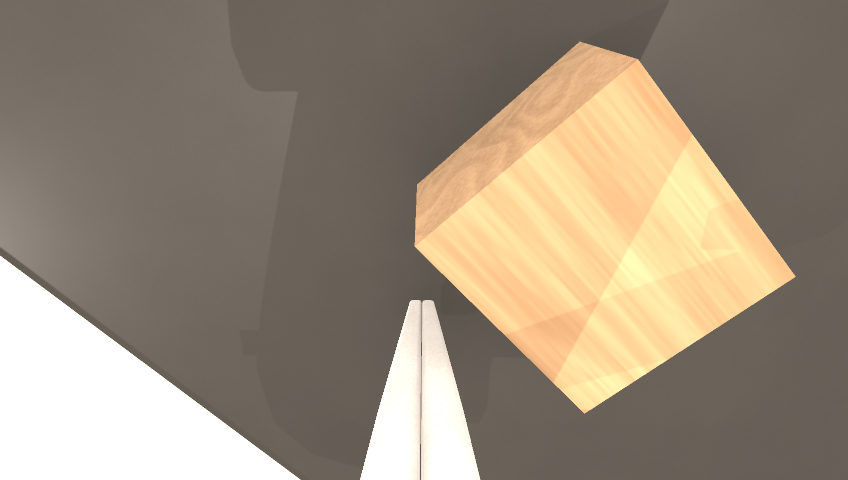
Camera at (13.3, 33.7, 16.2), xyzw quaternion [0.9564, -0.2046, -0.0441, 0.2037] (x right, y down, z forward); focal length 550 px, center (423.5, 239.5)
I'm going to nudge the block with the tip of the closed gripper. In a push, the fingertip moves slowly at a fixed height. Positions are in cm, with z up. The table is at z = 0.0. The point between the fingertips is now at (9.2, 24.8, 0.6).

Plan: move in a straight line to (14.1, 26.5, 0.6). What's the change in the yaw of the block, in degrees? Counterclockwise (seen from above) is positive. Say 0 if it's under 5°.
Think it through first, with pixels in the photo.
The push goes from (421, 317) to (546, 217).
In the photo, it goes mostly right.
The center of mass is at (582, 224). Projected to the push's height, it's at (567, 202).
The push's line passes through the center of mass.
Pushing right, through the center of mass, slides it with almost no turn.
Answer: 0
